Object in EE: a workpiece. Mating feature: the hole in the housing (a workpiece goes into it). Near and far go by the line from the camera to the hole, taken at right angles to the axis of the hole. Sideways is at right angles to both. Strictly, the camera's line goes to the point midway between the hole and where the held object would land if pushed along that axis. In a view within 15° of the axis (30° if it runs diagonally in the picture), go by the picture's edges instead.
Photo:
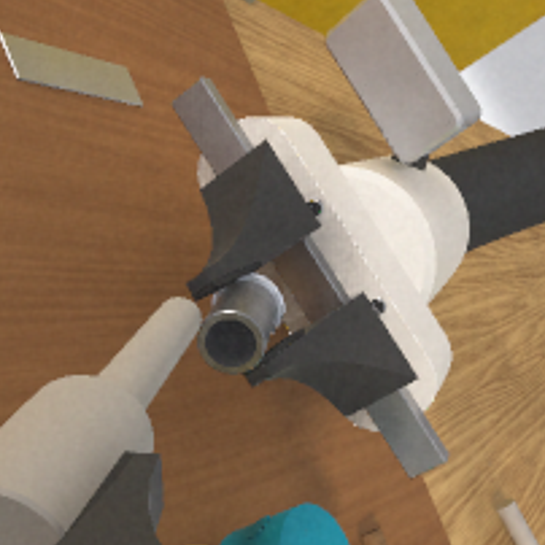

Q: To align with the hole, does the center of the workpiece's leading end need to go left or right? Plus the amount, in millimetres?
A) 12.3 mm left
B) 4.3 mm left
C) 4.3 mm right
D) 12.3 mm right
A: D
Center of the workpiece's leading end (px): (179, 318)
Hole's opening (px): (230, 343)
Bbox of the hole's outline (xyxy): [204, 319, 256, 367]
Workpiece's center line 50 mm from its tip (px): (97, 424)
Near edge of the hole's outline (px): (243, 322)
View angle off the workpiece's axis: 23 degrees
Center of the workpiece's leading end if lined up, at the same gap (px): (230, 343)
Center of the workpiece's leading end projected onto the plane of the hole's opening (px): (180, 317)
